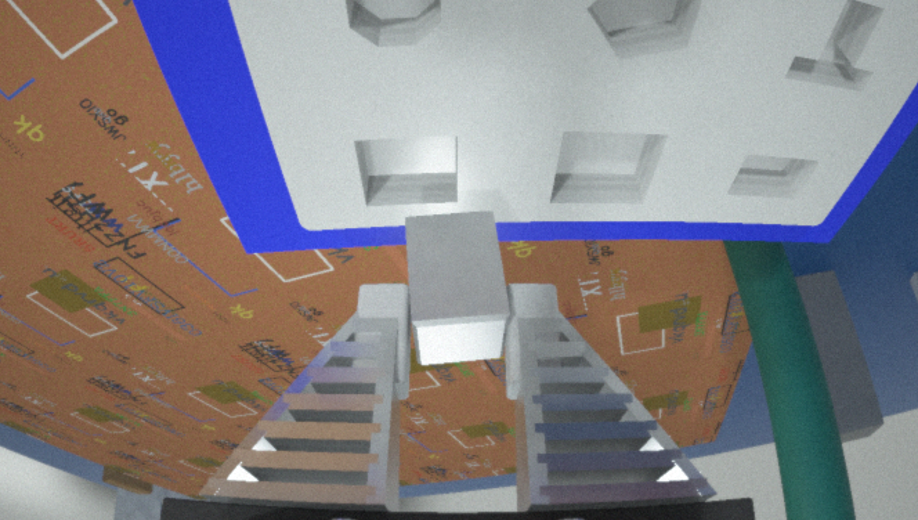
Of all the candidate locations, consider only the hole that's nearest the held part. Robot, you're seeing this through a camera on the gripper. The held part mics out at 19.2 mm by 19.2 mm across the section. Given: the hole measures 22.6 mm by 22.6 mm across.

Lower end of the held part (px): (449, 237)
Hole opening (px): (408, 173)
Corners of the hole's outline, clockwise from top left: (353, 140), (457, 135), (457, 202), (366, 206)
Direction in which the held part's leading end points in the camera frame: [-0.10, -0.88, 0.46]
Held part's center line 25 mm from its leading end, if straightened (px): (453, 332)
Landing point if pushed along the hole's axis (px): (447, 194)
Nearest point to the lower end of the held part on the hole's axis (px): (408, 215)
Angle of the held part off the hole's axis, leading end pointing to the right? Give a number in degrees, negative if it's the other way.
-3
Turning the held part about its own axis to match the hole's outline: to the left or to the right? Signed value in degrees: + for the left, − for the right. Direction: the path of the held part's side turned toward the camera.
0
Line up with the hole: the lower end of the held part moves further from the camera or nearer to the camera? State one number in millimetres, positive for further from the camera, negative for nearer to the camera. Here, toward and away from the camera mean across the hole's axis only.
-8.0
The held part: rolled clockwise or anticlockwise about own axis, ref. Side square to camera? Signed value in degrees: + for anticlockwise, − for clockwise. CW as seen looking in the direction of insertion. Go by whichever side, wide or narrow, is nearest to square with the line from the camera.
-3
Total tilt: 3°
